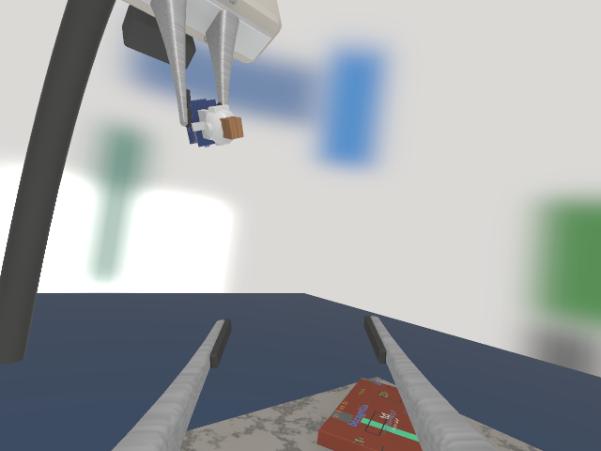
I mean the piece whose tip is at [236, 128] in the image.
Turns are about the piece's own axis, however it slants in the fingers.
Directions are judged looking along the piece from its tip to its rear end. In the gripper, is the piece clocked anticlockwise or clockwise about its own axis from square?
anticlockwise
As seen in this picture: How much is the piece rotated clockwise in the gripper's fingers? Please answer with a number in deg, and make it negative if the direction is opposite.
-27
